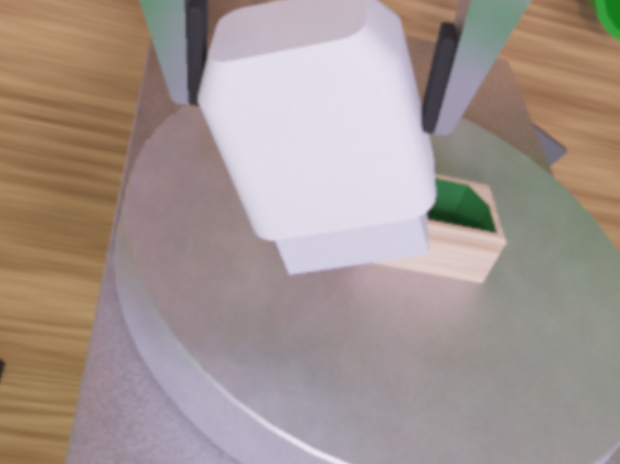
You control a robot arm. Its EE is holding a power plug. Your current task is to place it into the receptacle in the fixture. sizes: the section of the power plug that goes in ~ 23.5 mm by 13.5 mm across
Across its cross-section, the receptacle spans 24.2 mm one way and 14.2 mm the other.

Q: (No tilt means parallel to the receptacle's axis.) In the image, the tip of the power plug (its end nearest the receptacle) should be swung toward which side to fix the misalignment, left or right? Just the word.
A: left

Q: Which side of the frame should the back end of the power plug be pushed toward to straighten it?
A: Right

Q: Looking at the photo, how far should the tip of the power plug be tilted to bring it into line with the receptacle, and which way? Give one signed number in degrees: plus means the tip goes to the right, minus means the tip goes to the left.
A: -29.7°

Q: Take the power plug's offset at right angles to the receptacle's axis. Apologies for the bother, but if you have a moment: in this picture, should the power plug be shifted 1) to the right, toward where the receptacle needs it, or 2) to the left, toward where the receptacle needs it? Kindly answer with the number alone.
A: 1

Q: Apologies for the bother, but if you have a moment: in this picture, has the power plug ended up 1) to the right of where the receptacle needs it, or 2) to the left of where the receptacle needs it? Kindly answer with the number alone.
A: 2

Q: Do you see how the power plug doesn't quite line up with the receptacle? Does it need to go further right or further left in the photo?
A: It needs to go further right.

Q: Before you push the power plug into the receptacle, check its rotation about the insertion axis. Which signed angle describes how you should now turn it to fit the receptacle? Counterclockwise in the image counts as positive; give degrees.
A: +6.5°

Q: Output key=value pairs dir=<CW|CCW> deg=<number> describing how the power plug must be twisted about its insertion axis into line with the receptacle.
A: dir=CCW deg=6.5

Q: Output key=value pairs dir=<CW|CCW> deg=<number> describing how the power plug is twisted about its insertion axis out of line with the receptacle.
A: dir=CW deg=6.5

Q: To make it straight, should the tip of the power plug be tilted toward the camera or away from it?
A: The tip should be tilted 13.4° toward the camera.

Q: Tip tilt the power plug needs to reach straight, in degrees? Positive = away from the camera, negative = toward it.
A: -13.4°

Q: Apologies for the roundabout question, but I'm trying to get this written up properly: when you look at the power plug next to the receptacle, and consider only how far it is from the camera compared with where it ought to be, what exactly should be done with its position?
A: Move it farther from the camera
